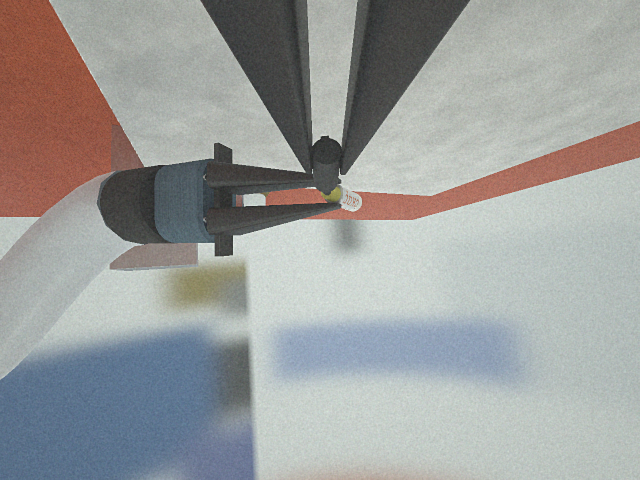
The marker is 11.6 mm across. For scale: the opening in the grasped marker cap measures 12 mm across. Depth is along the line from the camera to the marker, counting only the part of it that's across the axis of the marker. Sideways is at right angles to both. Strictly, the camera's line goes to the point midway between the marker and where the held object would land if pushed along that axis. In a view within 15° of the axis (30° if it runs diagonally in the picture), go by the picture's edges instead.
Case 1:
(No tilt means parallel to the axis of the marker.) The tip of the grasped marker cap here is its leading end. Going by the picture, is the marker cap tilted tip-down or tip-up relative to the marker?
tip-down

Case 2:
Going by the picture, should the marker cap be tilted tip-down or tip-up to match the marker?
tip-up

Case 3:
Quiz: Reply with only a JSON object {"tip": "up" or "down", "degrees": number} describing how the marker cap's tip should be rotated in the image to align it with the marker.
{"tip": "up", "degrees": 25}

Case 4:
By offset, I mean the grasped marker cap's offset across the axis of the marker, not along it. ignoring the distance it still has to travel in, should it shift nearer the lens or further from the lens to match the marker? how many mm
further from the lens, 6.3 mm

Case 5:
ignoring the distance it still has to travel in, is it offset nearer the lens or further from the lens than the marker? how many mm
nearer the lens, 6.3 mm

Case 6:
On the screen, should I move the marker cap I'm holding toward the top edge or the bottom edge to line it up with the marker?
bottom

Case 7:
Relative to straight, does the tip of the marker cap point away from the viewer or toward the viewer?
away
